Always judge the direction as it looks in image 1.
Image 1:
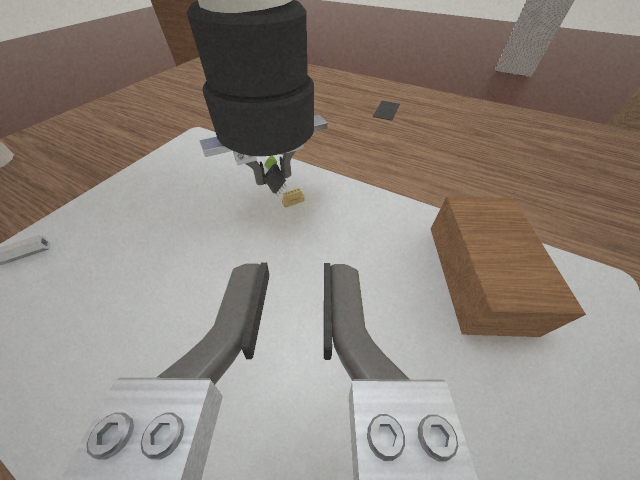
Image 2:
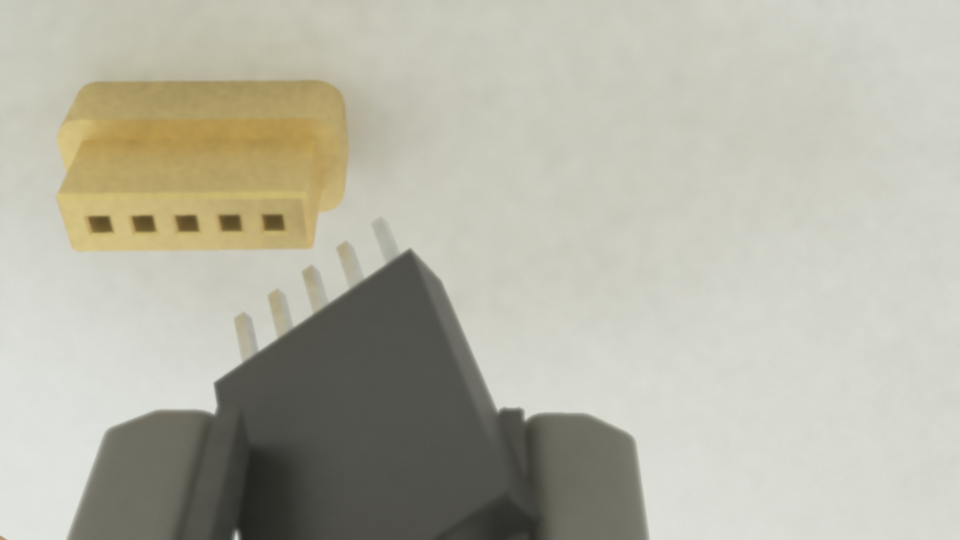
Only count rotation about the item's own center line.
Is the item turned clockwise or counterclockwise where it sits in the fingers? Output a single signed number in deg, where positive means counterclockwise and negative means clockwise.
31.2

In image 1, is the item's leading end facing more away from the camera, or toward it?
away
